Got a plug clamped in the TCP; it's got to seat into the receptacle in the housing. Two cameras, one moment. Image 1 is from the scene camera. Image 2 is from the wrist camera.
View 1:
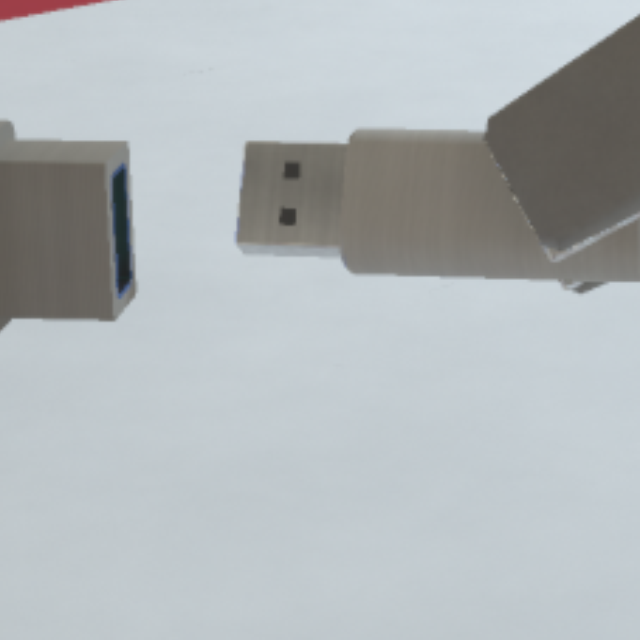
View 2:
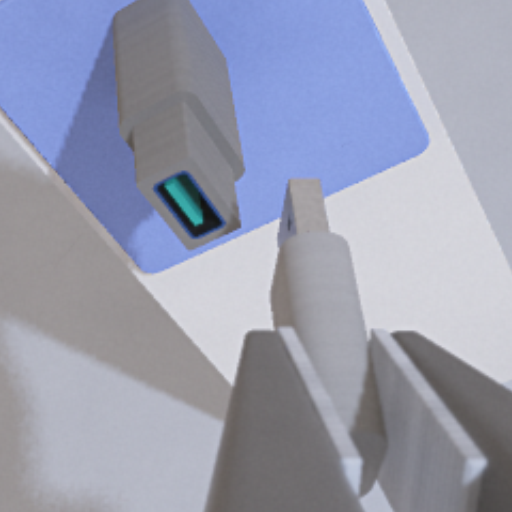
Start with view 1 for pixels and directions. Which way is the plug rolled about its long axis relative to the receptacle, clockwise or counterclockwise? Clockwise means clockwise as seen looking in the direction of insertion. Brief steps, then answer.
Across its leading end, its midline runs from (238, 250) to (249, 146)
Matched to the receptacle, that would run from (246, 249) to (241, 145)
So it's rolled about 33° clockwise
Answer: Clockwise
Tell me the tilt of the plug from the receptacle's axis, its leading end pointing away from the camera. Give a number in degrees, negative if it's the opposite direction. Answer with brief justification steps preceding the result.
If it were straight, the plug would be seen about 78° from end-on
It's seen about 76° from end-on
Its rear end leans 78 - 76 = 2° toward the camera, so its leading end points away from the camera
Answer: 2
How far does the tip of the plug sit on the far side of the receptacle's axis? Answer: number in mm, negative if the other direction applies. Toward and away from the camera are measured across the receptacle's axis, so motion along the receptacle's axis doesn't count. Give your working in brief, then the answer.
View 1: leading end at (243, 197), receptacle at (121, 230)
View 2: leading end at (297, 209), receptacle at (190, 206)
Let g be the gap along the axis, d the offset away from view 1's camera, and s the offset downward in view 1
s ≈ -3.8 mm
In view 1 it looks 13.4 mm out along the axis: 0.97 g + 0.25 d = 13.4
In view 2 it looks 15.2 mm across the axis (right is positive): 0.99 d + 0.12 s = 15.2
Solving: g = 9.7 mm, d = 15.8 mm
Answer: 15.8
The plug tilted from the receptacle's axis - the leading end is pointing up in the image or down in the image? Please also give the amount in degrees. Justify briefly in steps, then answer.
Leading end at (243, 197)
20 mm back along its center line: (421, 202)
If it were straight, that would be at (422, 201)
The difference has a component of 1.6 px down in the image
At about 9.14 px/mm, that's 1.6 / 9.14 = 0.2 mm
Its rear end leans asin(0.2 / 20) = 1° that way, so its leading end points up in the image
Answer: 1° up
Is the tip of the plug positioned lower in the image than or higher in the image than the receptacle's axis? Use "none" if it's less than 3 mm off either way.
Higher
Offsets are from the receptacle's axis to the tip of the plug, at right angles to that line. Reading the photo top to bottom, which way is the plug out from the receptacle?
Toward the top
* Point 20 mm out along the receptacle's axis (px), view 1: (307, 234)
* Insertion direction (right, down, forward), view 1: [-0.99, -0.02, 0.14]
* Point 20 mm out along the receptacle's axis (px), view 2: (201, 301)
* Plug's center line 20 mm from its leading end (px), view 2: (315, 314)
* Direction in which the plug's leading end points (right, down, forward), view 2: [-0.01, -0.81, 0.59]
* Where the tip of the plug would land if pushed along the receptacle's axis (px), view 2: (288, 164)
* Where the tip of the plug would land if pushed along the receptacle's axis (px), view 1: (158, 196)
